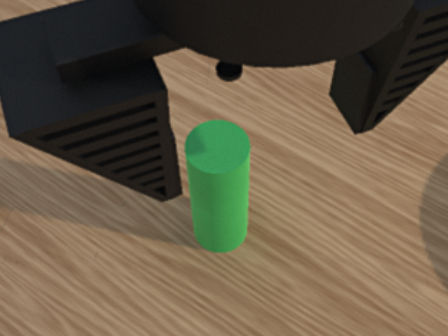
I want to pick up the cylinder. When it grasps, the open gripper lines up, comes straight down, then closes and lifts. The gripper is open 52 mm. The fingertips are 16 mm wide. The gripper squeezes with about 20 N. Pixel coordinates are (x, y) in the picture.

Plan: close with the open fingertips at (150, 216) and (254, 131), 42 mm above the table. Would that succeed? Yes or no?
Yes
